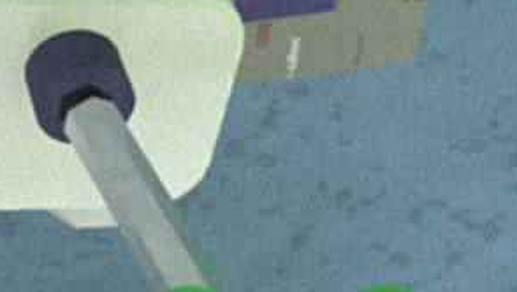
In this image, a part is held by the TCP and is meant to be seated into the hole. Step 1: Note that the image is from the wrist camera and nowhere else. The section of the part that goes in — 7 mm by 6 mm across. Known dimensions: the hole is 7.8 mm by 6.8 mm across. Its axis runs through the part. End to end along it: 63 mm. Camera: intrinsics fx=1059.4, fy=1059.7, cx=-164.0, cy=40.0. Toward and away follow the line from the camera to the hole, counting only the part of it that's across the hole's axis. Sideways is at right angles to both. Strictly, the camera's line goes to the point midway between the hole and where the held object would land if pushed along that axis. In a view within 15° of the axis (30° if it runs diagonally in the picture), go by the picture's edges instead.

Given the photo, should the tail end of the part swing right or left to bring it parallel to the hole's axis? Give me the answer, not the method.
left
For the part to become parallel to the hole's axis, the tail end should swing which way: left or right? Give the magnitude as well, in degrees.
left, 10 deg
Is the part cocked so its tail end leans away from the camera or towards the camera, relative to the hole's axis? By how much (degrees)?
away, 13 deg
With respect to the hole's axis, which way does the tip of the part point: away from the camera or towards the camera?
towards
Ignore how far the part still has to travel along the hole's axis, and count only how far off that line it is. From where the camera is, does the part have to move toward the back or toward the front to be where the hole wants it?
back
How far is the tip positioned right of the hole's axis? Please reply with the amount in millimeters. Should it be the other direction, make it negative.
-0.1
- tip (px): (87, 113)
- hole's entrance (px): (85, 106)
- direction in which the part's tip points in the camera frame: [-0.26, -0.68, 0.69]
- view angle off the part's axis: 56 deg
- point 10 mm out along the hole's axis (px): (102, 158)
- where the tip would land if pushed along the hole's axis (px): (77, 86)
